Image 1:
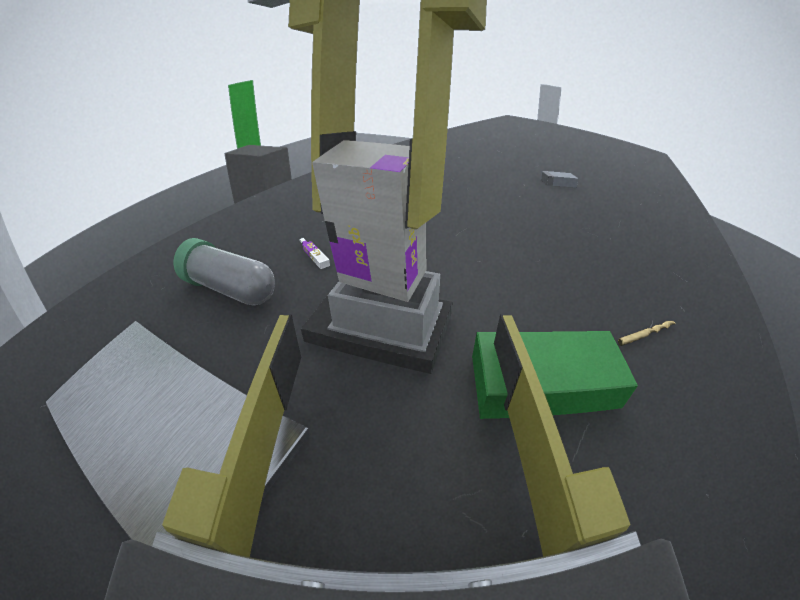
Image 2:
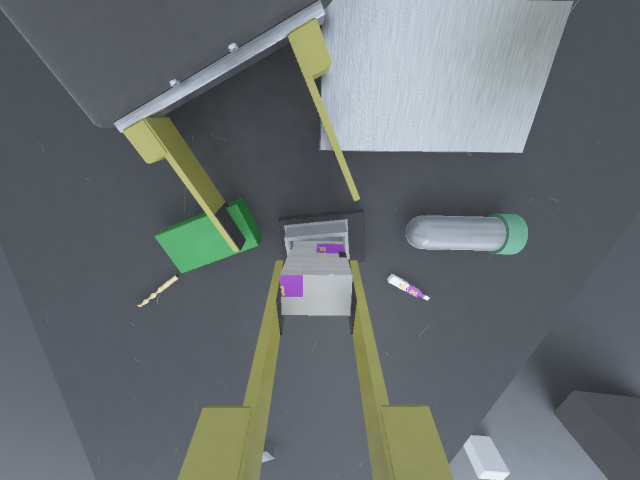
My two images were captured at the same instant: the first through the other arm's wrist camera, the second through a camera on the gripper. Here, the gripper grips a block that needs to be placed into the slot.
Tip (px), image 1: [382, 276]
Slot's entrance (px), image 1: [385, 283]
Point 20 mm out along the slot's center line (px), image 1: [384, 244]
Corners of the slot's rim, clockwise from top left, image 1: [359, 263], [431, 275], [417, 307], [337, 291]
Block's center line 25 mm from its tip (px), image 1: [377, 229]
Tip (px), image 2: [317, 255]
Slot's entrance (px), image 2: [318, 255]
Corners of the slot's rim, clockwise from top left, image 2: [289, 242], [342, 237], [344, 267], [294, 272]
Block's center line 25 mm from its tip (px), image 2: [317, 269]
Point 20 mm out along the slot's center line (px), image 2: [318, 270]
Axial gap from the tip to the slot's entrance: 5.8 mm
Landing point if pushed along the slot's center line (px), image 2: [317, 251]
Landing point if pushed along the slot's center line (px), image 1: [383, 287]
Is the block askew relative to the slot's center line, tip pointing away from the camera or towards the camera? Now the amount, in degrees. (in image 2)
9° away
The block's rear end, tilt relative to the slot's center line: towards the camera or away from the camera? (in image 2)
Towards
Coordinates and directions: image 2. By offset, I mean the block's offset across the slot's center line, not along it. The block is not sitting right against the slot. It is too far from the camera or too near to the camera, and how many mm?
Too near to the camera, by 3.0 mm.
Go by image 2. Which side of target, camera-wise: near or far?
Near.
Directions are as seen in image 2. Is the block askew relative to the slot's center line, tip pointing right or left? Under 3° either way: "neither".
neither
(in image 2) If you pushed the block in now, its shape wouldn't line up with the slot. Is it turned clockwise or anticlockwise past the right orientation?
It's turned clockwise past it.
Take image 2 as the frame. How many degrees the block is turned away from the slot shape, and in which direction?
6° clockwise
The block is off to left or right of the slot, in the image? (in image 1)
Left
